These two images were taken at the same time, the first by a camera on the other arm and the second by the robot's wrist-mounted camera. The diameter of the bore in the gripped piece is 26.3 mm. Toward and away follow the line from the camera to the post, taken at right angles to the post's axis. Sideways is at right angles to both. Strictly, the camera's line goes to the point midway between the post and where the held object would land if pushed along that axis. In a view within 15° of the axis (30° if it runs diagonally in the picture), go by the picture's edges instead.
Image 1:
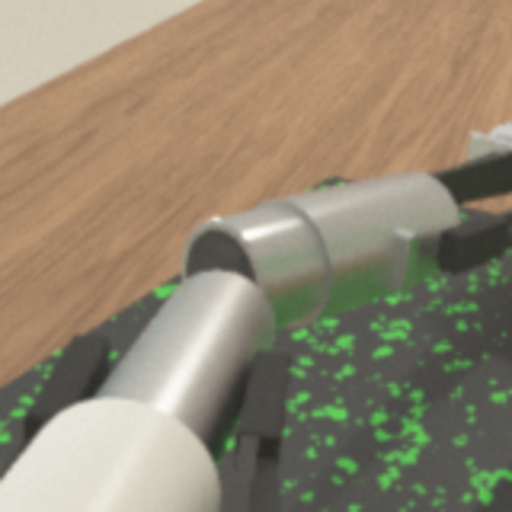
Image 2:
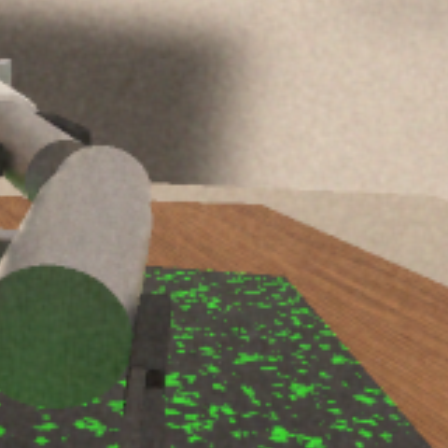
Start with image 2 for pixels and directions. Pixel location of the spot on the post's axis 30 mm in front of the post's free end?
(102, 207)
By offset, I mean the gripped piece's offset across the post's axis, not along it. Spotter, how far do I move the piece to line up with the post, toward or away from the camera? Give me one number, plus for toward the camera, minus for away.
+4.1 mm
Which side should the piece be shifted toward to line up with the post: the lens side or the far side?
the lens side
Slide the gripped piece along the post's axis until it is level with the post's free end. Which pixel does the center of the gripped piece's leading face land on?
(76, 173)
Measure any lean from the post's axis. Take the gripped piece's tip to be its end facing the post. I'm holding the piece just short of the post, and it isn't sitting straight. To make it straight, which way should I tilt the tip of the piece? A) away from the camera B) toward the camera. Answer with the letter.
B
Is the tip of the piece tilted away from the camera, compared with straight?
Yes
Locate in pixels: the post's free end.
(61, 176)
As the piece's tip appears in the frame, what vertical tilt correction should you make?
Tip tilted down
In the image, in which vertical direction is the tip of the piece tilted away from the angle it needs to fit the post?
Up
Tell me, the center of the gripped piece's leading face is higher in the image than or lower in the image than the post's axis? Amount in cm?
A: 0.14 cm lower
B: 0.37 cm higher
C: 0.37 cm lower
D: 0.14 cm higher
B
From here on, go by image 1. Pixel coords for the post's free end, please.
(221, 322)
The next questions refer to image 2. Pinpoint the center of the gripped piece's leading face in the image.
(102, 191)
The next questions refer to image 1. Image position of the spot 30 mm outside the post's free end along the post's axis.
(253, 267)
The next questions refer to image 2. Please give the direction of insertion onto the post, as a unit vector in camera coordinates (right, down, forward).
[-0.58, -0.21, 0.79]
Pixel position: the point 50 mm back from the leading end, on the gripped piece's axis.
(74, 270)
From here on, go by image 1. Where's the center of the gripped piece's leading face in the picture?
(220, 282)
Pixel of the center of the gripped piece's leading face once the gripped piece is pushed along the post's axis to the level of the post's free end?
(197, 317)
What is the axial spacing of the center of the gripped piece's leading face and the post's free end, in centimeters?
1.87 cm
